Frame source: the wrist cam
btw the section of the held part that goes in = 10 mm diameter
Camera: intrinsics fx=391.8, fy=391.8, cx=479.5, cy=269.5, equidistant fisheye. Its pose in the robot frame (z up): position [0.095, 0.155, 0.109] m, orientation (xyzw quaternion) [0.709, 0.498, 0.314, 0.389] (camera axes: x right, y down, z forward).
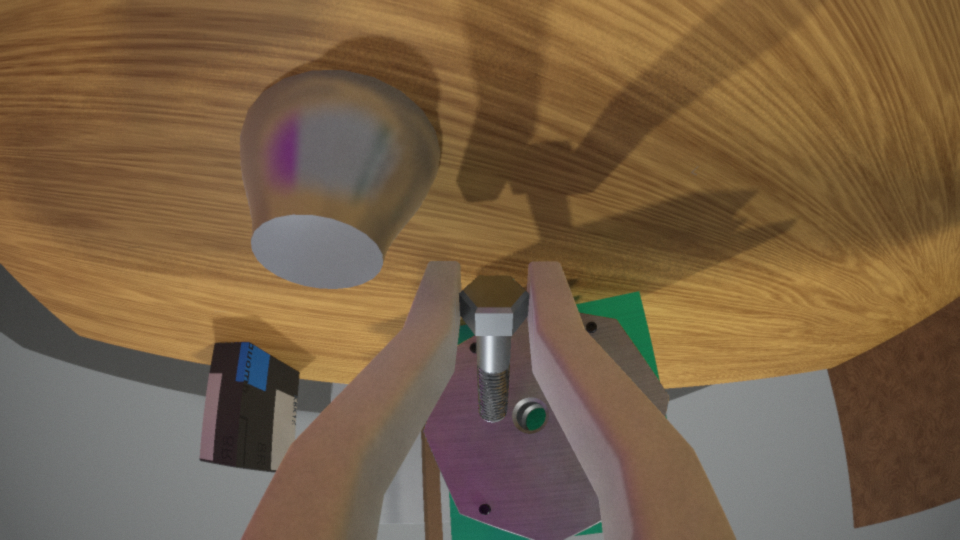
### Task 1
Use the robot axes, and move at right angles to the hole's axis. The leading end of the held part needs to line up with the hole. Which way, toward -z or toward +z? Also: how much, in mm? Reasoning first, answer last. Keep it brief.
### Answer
Move to the right ≈ 10.7 mm, along [0.00, 1.00, 0.06]
Move toward the bottom of the picture ≈ 0.7 mm, along [0.00, -0.06, 1.00]
z: 10.7 × 0.06 + 0.7 × 1.0 = 1.3 mm
So: 1.3 mm +z
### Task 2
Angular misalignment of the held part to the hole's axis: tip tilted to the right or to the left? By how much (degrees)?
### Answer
15° left
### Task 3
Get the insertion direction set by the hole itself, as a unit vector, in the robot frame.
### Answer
[1.00, 0.00, 0.00]
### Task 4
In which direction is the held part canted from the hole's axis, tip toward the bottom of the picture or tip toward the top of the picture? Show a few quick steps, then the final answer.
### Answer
Tip at (492,411)
50 mm back along its center line: (494,294)
If it were straight, that would be at (430,380)
The difference has a component of 91.4 px toward the top of the picture
At about 3.96 px/mm, that's 91.4 / 3.96 = 23.1 mm
Its rear end leans asin(23.1 / 50) = 28° that way, so its tip points toward the bottom of the picture
So: Down
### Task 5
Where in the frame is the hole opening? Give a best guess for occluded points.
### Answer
(530,415)
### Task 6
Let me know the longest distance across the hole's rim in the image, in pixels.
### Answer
30
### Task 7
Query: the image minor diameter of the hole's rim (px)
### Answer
29
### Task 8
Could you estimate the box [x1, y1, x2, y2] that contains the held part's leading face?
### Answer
[478, 400, 506, 422]
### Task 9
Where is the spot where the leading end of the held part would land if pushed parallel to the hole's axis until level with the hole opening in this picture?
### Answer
(501,415)
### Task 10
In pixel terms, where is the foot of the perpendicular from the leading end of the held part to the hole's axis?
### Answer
(523,411)
